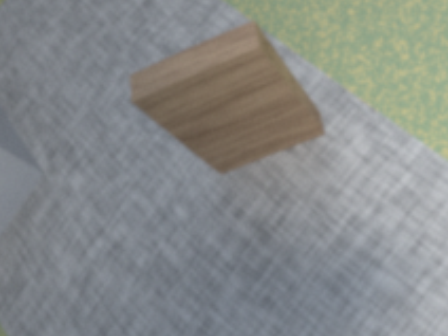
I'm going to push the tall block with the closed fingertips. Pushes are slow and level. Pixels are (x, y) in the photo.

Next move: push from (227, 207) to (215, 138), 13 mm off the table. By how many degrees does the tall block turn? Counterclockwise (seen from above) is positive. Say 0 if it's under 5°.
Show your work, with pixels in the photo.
In the photo, it goes mostly up.
The center of mass is at (234, 106). Projected to the push's height, it's at (260, 133).
The push's line passes left of the center of mass.
Pushing up, left of the center of mass, turns it clockwise.
Answer: -23
